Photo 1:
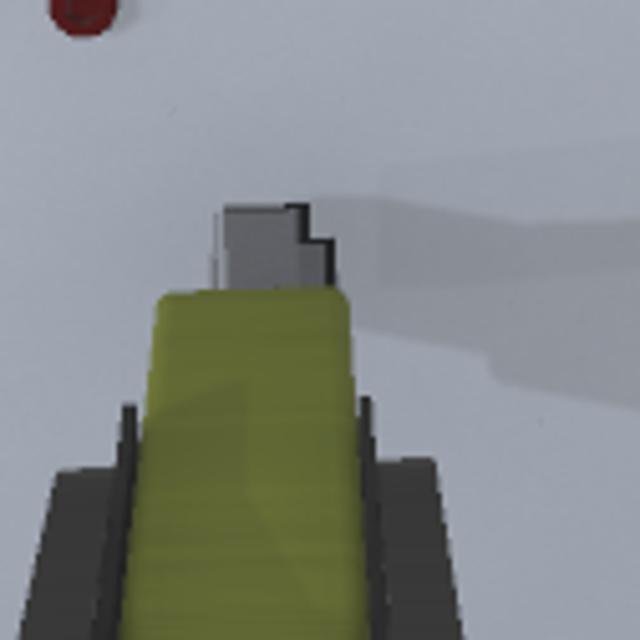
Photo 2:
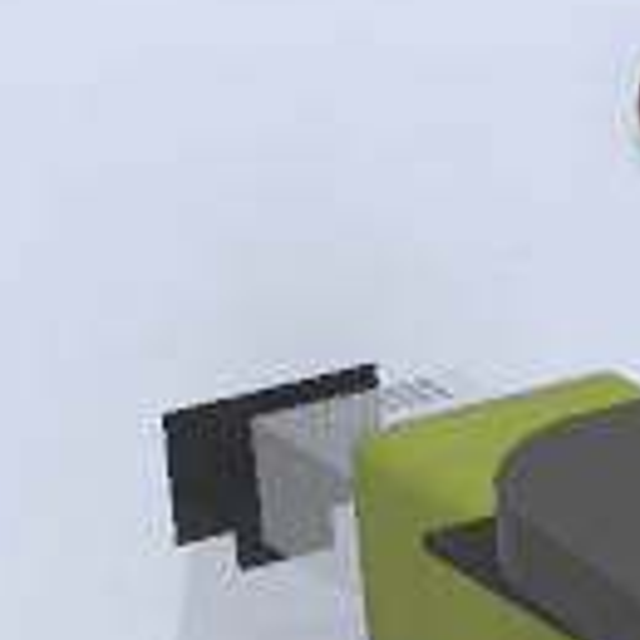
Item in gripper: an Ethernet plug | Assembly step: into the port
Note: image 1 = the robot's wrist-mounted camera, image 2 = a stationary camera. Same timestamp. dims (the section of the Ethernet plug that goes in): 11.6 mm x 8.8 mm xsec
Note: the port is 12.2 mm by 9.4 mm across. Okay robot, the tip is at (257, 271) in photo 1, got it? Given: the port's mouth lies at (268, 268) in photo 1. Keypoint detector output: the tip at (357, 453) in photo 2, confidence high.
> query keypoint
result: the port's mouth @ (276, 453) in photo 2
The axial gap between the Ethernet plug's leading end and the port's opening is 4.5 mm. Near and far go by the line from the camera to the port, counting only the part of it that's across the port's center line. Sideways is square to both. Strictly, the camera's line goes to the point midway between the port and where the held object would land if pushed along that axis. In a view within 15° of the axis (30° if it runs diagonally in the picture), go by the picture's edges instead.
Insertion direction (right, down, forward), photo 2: [-0.52, -0.34, 0.79]
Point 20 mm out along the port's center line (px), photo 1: (266, 404)
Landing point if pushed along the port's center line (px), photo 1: (258, 243)
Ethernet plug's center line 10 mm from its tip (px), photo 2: (448, 506)

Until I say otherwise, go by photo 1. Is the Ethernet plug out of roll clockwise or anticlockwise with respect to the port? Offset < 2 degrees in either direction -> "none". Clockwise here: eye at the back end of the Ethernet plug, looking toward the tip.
none
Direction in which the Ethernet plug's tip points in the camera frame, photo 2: [-0.52, -0.34, 0.79]
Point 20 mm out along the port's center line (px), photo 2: (457, 562)
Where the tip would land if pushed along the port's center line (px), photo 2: (318, 429)

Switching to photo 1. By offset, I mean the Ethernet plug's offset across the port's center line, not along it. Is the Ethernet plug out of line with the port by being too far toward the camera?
Yes

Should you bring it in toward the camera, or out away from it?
Out away from it

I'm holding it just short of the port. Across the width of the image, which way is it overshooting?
To the left.

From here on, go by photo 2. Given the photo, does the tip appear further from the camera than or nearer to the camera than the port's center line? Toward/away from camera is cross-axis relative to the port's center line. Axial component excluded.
Further

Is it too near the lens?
No

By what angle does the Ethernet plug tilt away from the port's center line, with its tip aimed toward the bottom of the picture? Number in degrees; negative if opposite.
0
